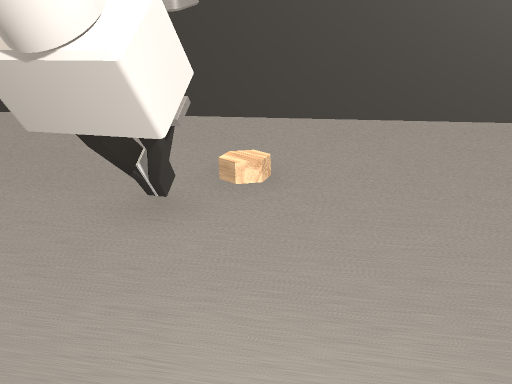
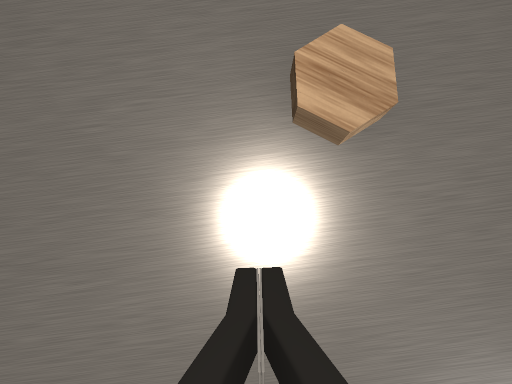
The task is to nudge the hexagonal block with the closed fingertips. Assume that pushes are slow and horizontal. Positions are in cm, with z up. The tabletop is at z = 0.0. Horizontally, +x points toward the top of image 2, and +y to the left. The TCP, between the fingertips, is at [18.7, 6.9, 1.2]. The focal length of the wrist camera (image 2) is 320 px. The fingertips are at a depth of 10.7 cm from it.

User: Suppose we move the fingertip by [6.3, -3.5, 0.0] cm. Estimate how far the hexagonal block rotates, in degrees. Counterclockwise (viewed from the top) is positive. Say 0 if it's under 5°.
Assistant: 31
